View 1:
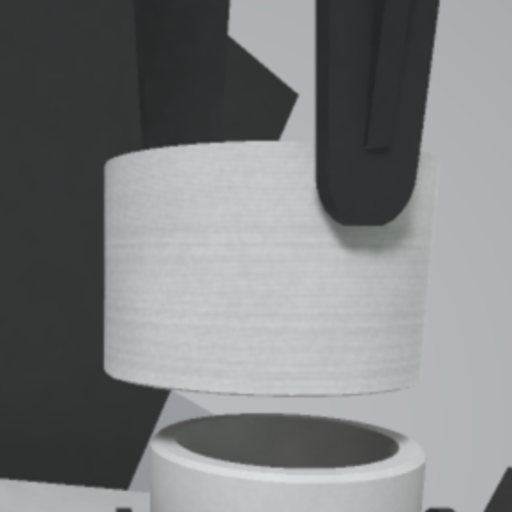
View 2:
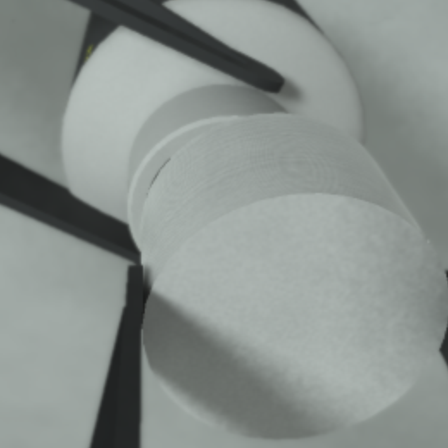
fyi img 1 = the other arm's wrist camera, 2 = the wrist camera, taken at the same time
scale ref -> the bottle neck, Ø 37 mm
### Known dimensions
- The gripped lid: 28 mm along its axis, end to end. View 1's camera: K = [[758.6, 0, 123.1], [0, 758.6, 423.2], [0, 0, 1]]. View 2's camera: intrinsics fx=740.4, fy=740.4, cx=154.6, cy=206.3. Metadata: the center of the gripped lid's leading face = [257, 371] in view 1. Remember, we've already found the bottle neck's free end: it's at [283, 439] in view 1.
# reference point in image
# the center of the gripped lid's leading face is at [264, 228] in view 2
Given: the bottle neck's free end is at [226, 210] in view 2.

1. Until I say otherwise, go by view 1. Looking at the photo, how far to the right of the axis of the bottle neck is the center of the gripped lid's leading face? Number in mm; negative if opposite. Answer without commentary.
-4

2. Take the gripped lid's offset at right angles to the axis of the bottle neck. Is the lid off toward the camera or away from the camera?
away from the camera

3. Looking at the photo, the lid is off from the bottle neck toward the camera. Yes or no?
No
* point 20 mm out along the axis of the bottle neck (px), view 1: [290, 292]
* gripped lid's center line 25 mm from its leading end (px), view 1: [265, 188]
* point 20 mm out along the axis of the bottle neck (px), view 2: [239, 269]
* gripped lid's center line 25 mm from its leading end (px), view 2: [292, 316]
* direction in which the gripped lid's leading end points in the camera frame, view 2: [-0.03, -0.48, 0.88]
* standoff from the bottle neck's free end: 9 mm
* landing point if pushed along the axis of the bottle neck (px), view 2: [257, 205]
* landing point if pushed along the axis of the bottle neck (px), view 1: [254, 431]
